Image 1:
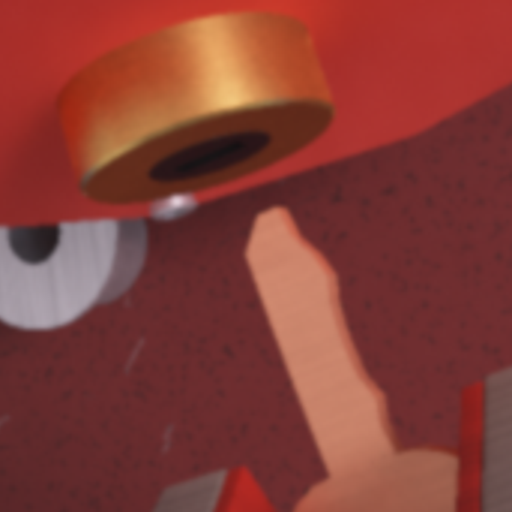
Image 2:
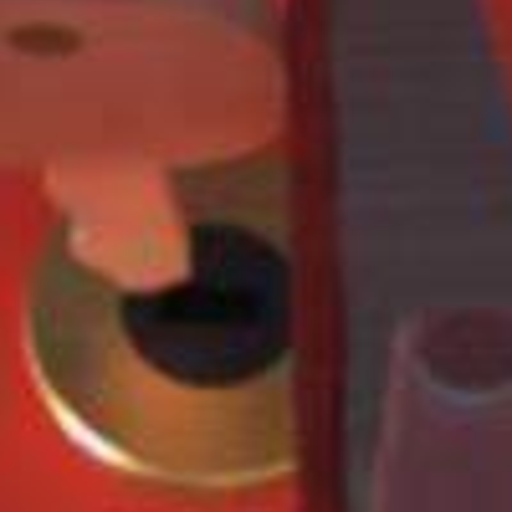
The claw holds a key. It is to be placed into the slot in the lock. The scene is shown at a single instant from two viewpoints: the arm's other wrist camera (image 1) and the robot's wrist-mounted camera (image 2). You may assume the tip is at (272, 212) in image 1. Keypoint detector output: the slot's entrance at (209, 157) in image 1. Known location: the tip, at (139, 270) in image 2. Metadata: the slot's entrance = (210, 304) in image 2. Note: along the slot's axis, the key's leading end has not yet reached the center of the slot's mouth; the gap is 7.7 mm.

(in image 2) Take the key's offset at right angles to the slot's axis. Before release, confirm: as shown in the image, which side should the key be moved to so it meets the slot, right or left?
Right
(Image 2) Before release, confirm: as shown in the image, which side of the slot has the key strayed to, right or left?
Left
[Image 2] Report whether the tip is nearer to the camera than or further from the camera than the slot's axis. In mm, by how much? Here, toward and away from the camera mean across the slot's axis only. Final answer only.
Further, 1.2 mm
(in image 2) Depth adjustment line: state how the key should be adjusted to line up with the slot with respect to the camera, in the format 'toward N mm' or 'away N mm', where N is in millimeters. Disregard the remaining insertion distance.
toward 1.2 mm
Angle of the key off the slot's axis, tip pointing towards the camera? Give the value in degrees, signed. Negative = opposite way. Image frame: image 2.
-0.3
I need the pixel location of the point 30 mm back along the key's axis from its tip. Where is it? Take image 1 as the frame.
(384, 500)
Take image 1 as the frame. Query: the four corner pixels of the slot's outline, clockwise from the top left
(171, 168), (237, 141), (248, 145), (183, 172)
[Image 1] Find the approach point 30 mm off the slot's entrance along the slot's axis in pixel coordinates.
(309, 442)
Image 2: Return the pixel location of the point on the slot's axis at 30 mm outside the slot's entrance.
(184, 162)
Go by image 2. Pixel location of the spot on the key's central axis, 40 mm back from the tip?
(60, 43)
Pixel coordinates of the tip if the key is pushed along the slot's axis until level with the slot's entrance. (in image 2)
(148, 301)
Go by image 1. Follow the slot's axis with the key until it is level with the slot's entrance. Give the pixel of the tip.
(248, 140)
